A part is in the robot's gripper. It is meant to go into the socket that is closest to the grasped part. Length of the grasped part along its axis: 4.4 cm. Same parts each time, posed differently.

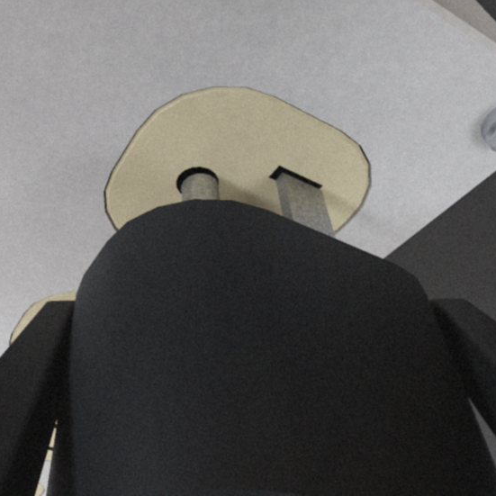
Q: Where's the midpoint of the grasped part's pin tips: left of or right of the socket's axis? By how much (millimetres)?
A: 0 mm

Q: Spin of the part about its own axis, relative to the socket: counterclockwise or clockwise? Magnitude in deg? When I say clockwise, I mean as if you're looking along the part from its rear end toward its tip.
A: 0 degrees

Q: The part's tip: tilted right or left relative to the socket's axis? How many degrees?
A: 0 degrees

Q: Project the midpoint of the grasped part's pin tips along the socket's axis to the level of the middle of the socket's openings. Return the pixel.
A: (237, 200)

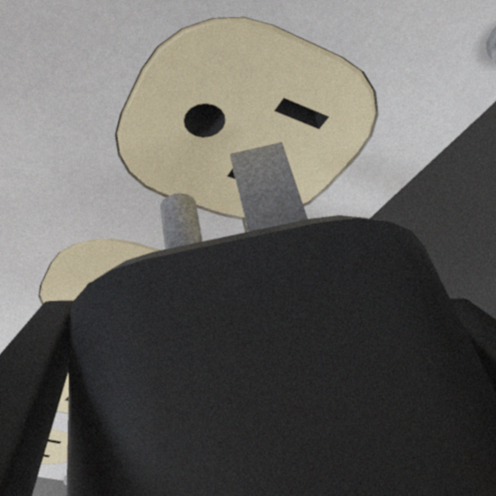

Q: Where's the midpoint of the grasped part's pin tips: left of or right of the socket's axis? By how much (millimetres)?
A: left, 4 mm

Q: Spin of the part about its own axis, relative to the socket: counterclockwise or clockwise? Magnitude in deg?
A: counterclockwise, 37 degrees

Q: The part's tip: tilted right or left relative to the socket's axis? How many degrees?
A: left, 6 degrees

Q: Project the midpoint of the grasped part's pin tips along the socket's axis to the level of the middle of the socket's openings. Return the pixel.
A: (218, 153)

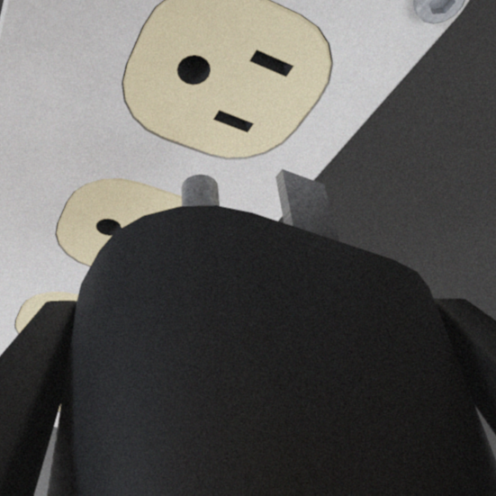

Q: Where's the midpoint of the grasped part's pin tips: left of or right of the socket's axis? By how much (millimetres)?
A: 0 mm

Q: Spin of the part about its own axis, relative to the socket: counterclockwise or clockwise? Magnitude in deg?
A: 0 degrees

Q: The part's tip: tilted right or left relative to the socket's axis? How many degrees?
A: 0 degrees

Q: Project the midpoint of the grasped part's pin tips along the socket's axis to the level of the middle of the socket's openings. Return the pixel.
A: (226, 81)

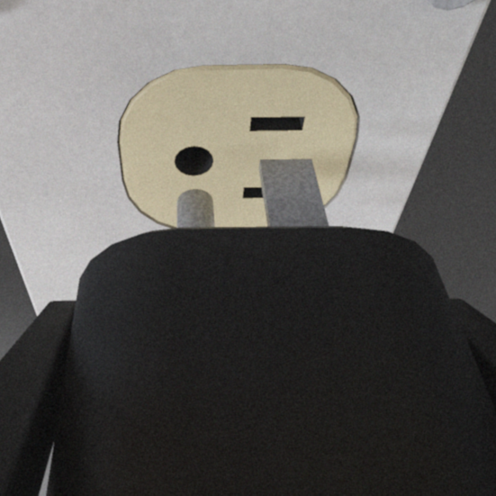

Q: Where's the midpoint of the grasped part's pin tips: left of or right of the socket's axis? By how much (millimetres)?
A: 0 mm

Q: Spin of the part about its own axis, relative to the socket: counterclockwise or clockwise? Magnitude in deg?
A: 0 degrees

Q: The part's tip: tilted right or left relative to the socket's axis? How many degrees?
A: 0 degrees

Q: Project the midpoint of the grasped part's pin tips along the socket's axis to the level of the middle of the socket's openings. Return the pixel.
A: (235, 160)

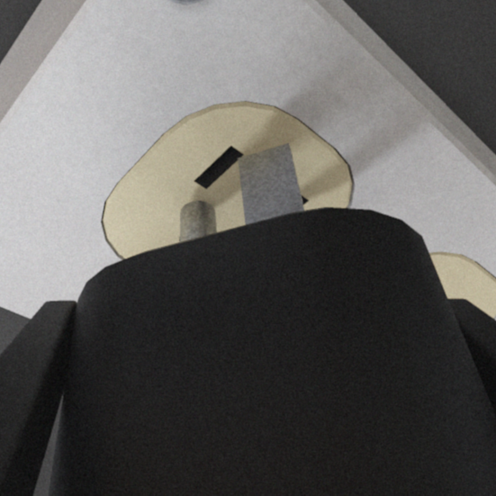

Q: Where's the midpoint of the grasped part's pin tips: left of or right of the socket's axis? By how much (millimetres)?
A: right, 2 mm

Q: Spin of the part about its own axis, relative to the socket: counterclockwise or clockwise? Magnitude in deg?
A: clockwise, 28 degrees

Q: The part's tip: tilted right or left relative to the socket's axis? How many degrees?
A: right, 5 degrees

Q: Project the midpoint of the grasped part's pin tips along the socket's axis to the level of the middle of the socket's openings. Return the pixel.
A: (237, 191)
